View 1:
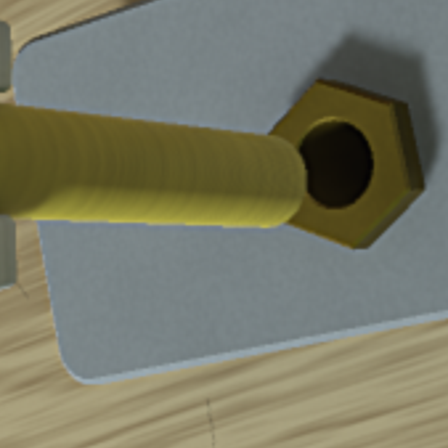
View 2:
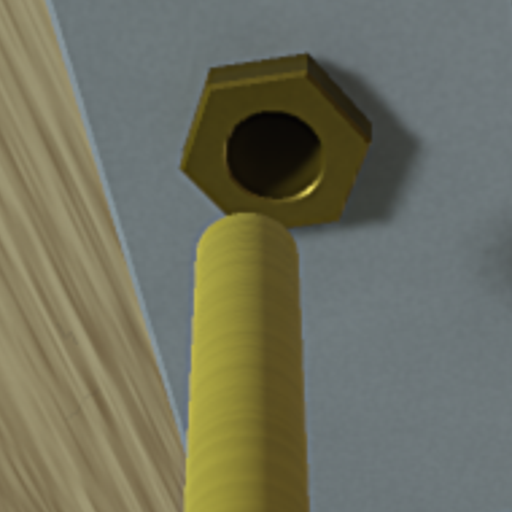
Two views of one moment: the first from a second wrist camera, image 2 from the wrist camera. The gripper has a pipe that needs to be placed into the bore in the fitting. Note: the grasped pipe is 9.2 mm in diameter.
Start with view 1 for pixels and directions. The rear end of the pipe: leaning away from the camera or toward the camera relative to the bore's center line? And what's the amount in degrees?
away, 1.0°
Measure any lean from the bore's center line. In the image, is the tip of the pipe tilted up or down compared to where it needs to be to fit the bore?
down
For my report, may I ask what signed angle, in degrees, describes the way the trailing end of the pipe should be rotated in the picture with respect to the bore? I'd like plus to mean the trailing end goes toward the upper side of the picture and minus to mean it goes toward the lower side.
-3.3°
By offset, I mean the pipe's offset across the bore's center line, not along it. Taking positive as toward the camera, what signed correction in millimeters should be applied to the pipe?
-1.4 mm
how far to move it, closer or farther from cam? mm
farther, 1.4 mm
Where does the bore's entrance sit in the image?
(333, 163)
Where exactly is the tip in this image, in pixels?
(267, 181)
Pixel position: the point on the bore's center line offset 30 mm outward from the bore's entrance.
(176, 165)
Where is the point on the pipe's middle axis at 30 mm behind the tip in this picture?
(77, 166)
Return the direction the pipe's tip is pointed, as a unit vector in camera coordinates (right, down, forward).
[0.57, 0.09, 0.82]
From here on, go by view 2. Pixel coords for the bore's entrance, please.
(274, 157)
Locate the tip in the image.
(247, 258)
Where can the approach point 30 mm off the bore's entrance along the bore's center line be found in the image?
(257, 333)
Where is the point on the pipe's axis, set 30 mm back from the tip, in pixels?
(247, 462)
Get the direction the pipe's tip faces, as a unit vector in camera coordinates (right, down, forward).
[-0.08, -0.63, 0.77]
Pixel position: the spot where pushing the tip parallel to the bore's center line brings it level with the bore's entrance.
(257, 169)
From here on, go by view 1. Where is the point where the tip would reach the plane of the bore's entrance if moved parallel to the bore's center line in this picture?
(344, 178)
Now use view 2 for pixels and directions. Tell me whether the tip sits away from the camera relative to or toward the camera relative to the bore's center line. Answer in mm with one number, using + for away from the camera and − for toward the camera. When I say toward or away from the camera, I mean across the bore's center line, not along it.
1.5
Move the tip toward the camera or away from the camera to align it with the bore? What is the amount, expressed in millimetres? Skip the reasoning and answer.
toward, 1.5 mm
